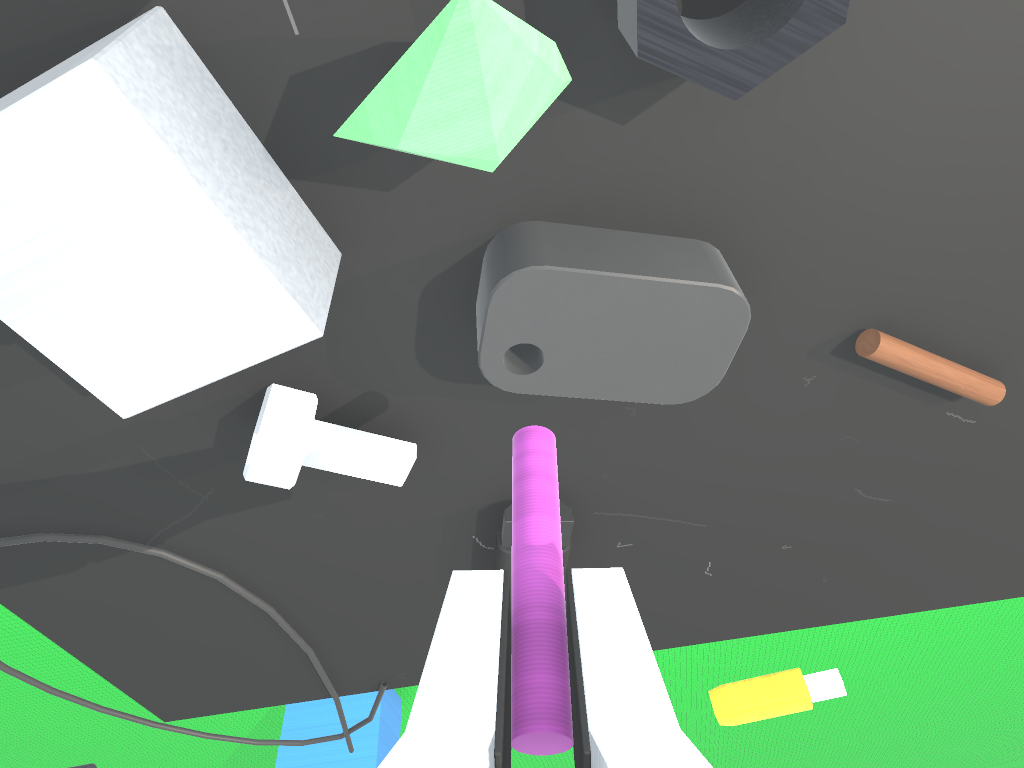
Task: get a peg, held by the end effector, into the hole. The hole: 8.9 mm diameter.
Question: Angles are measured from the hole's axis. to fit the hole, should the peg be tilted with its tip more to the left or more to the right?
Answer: left

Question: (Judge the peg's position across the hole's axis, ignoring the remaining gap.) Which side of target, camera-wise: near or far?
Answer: Near.

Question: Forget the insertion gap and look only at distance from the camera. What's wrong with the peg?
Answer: Too close to the camera.

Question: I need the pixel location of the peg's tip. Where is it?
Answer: [534, 440]

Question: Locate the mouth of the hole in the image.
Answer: [523, 359]

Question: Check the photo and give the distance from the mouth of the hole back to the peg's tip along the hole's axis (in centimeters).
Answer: 2.41

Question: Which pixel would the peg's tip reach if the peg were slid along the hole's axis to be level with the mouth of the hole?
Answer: [523, 357]

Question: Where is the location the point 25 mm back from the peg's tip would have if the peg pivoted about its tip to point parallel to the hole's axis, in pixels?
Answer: [548, 556]

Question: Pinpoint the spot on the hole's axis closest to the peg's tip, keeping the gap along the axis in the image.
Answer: [533, 442]

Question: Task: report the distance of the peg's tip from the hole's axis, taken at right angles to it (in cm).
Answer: 0.06
